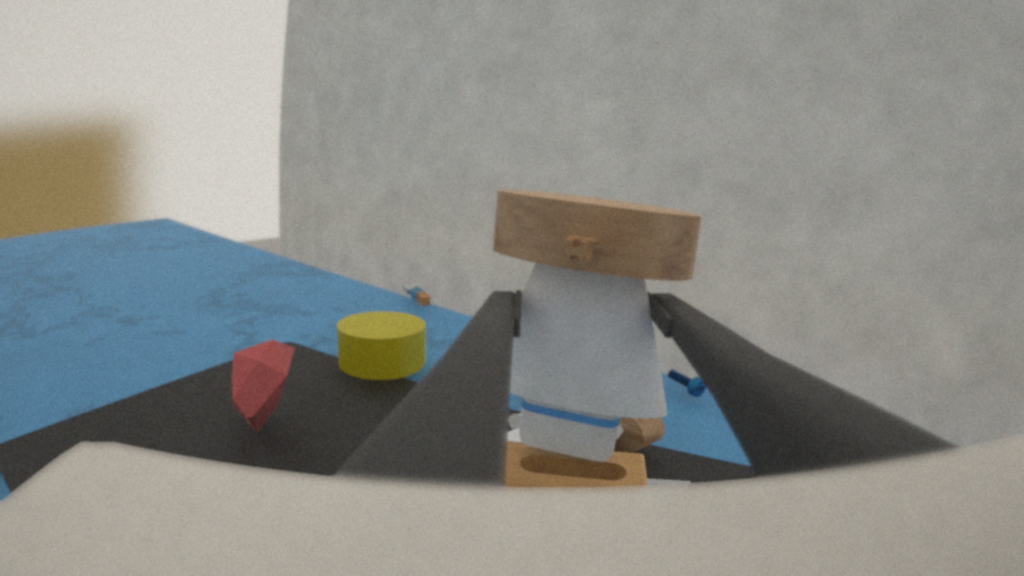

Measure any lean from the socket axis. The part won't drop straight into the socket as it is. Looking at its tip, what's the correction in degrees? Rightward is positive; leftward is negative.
+2°

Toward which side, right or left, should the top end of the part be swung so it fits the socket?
left

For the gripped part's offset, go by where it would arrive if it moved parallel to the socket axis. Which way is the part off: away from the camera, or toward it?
away

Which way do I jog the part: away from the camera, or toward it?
toward

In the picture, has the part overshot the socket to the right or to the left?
It has overshot to the left.

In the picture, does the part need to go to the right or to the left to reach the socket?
It needs to go to the right.

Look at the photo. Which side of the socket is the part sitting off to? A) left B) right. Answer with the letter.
A

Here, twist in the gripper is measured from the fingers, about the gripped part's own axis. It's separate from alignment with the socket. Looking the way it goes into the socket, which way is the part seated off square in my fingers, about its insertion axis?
Clockwise

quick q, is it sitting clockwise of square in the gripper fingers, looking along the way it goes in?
yes

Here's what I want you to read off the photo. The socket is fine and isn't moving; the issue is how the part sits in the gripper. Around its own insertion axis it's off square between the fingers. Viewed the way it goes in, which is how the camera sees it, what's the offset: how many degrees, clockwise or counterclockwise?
17 degrees clockwise

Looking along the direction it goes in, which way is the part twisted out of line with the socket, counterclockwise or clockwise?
It's twisted 10° clockwise out of line.
